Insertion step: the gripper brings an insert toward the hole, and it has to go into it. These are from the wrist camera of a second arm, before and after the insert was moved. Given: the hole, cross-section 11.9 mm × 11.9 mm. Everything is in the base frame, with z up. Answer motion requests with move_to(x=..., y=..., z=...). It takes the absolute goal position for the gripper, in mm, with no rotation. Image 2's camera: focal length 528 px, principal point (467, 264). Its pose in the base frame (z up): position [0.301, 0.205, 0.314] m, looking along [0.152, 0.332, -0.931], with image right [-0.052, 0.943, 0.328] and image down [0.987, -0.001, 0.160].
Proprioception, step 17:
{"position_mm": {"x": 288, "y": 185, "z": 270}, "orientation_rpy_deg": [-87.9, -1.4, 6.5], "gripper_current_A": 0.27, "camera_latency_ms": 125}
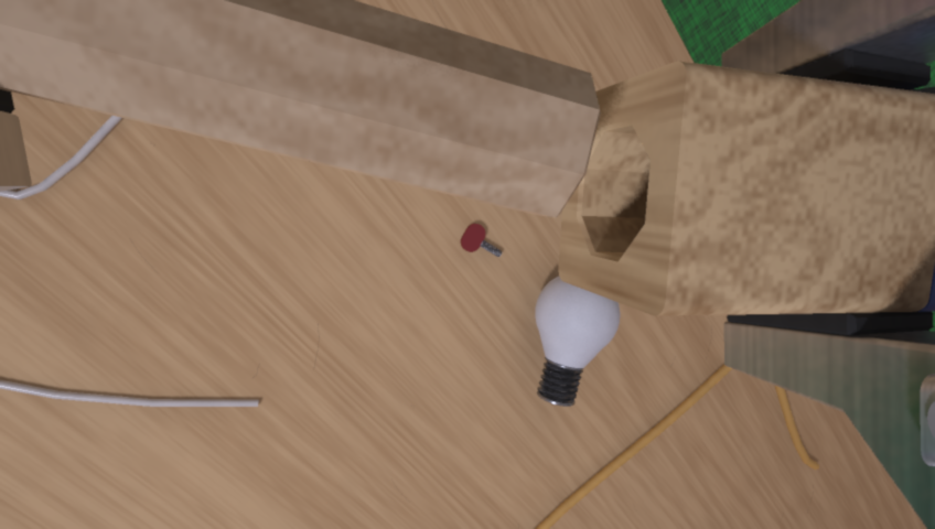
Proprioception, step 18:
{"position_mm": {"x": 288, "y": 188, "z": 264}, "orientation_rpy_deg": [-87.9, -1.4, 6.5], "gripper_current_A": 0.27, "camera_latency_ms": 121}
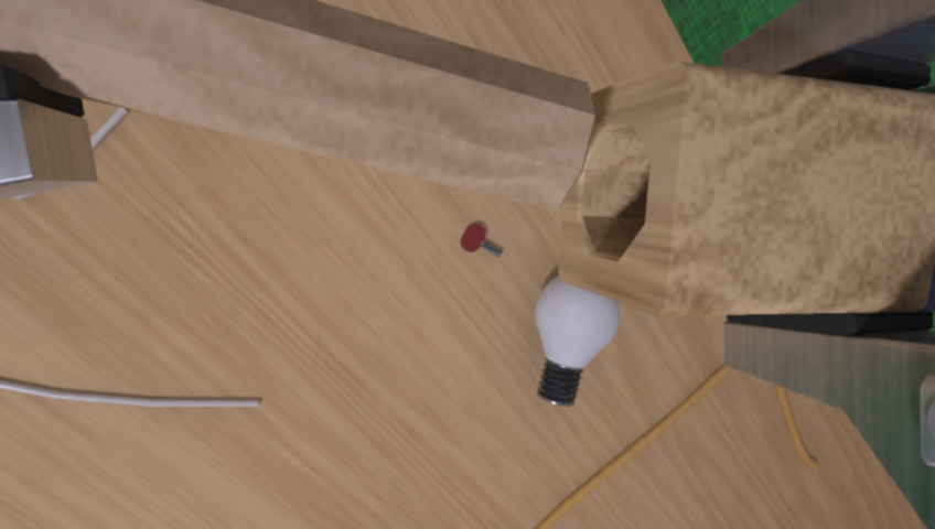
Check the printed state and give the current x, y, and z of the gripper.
{"x": 288, "y": 188, "z": 264}
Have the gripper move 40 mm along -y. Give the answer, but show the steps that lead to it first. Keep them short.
Now at {"x": 288, "y": 188, "z": 264}
Move by {"x": 0, "y": -40, "z": 0}
x: 288 + 0 = 288
y: 188 - 40 = 148
z: 264 + 0 = 264
So: move_to(x=288, y=148, z=264)
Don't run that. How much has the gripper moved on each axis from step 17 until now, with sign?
{"x": 0, "y": 3, "z": -6}
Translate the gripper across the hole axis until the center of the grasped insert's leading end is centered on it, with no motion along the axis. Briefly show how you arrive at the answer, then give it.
Now at {"x": 288, "y": 188, "z": 264}
Move by {"x": 4, "y": 0, "z": 0}
x: 288 + 4 = 292
y: 188 + 0 = 188
z: 264 + 0 = 264
So: move_to(x=292, y=188, z=264)
